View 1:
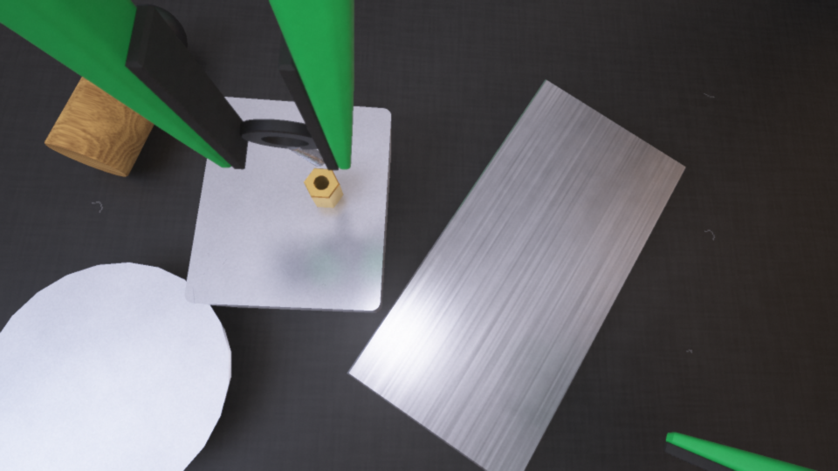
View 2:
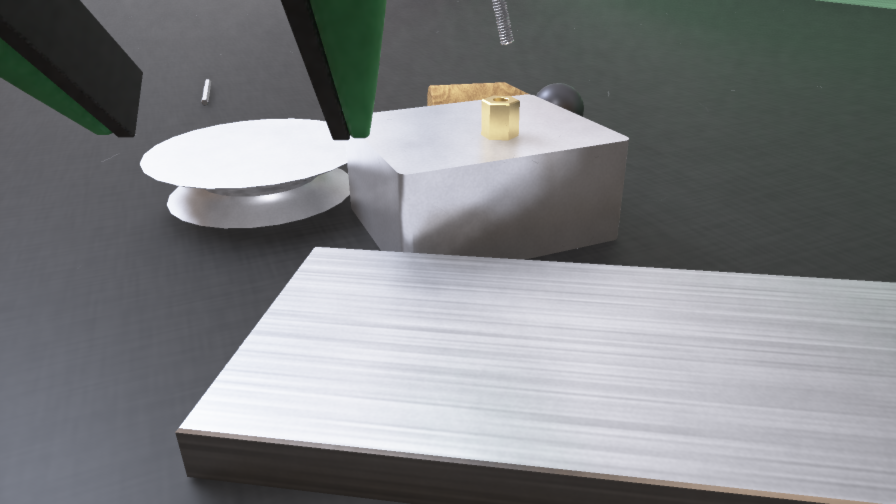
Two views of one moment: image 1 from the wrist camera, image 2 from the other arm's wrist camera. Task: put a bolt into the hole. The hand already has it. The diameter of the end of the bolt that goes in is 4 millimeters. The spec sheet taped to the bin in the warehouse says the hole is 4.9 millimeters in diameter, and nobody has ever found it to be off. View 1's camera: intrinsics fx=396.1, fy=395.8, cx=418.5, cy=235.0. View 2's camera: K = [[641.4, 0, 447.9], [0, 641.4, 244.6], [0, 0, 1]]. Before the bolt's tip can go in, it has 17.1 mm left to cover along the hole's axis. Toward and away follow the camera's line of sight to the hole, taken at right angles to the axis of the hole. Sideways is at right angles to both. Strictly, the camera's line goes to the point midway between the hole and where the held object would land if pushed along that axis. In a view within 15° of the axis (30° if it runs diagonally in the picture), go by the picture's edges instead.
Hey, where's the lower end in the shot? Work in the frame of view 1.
(318, 160)
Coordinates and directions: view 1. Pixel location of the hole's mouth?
(321, 182)
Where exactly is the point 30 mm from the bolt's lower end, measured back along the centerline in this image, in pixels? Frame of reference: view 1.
(286, 136)
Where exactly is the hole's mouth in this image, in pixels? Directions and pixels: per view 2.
(500, 99)
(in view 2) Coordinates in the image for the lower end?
(507, 42)
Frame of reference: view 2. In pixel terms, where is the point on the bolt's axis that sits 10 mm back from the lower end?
(500, 7)
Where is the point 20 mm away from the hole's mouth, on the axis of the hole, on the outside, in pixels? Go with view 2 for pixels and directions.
(502, 31)
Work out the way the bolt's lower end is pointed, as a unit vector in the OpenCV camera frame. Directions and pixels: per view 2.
[0.25, 0.83, 0.49]
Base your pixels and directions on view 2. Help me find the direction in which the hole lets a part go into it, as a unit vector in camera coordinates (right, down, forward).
[0.01, 0.89, 0.45]
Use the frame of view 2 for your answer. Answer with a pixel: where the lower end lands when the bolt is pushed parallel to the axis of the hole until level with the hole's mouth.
(505, 100)
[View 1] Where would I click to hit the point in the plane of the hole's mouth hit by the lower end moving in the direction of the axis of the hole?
(327, 180)
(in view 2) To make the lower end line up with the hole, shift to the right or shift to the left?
left
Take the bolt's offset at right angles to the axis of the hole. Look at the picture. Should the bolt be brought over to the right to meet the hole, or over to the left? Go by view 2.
left
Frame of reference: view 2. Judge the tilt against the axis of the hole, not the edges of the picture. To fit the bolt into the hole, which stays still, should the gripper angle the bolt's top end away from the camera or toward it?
Angle the top end 5 degrees away from the camera.
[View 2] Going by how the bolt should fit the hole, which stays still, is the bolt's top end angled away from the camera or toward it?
The top end is angled 5 degrees toward the camera.
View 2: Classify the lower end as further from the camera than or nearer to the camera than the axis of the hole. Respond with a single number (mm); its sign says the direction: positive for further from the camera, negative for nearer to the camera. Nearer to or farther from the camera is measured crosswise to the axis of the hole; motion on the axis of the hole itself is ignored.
-1.4
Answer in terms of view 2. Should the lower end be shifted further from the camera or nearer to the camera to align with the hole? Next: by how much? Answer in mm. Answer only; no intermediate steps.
further, 1.4 mm
